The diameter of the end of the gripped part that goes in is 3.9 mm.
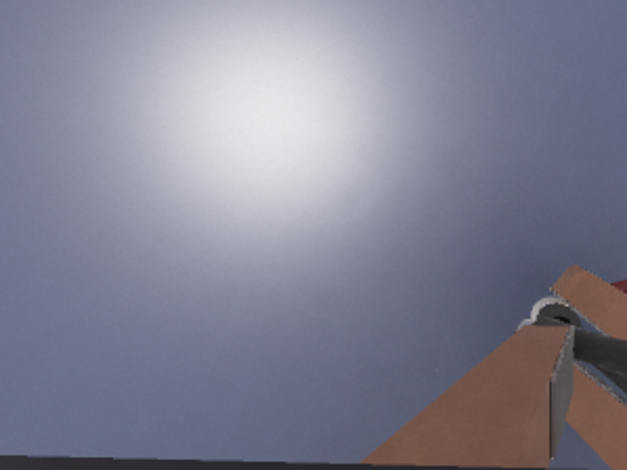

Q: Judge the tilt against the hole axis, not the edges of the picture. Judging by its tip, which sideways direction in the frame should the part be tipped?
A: Right
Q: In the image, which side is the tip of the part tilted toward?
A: Left
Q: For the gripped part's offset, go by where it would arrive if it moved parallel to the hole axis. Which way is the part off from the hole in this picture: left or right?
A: left
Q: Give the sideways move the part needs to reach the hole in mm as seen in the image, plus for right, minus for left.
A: +5.5 mm
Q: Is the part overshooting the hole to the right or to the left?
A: left
